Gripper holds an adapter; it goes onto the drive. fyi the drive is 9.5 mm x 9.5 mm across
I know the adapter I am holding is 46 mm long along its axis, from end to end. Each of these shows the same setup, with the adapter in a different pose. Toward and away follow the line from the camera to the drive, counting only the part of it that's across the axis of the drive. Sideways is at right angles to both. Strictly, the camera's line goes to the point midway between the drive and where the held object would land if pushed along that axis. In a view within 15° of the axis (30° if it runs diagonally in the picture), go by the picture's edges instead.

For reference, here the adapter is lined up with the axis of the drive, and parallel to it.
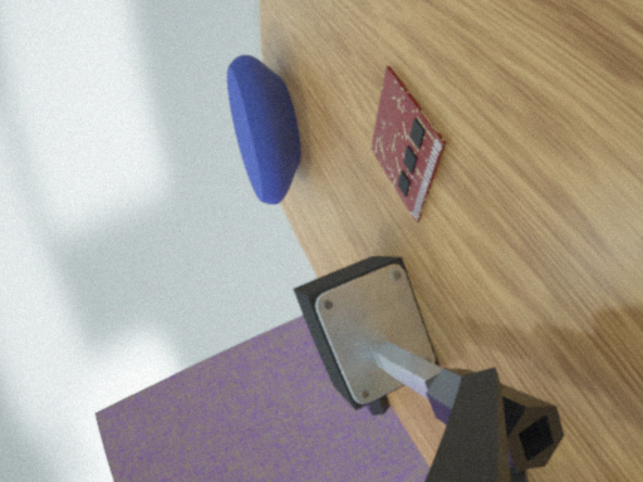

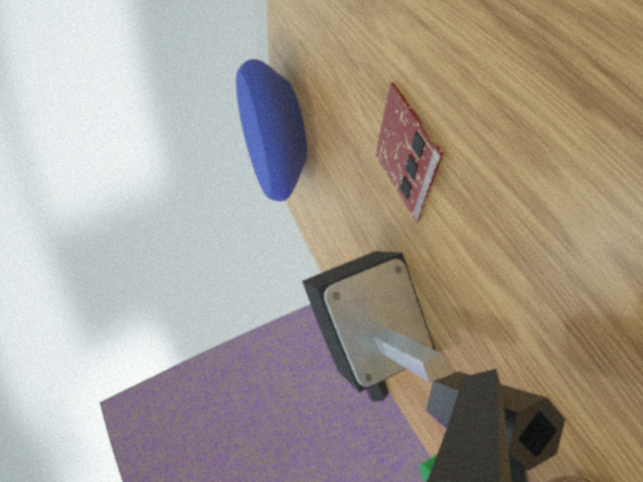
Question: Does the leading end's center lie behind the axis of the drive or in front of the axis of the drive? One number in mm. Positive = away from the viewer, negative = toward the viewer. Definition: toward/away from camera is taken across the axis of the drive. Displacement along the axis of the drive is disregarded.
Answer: -6.3
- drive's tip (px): (435, 368)
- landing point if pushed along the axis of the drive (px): (415, 377)

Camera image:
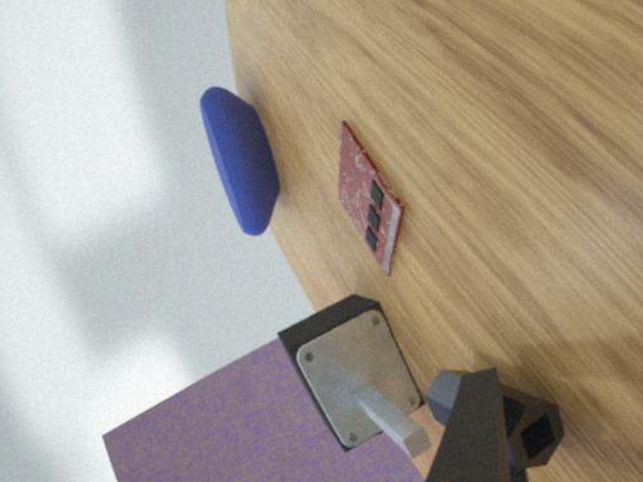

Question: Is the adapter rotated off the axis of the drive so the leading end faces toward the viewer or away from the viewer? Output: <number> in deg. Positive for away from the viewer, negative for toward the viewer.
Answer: 0
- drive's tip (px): (418, 443)
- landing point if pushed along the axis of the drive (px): (434, 386)
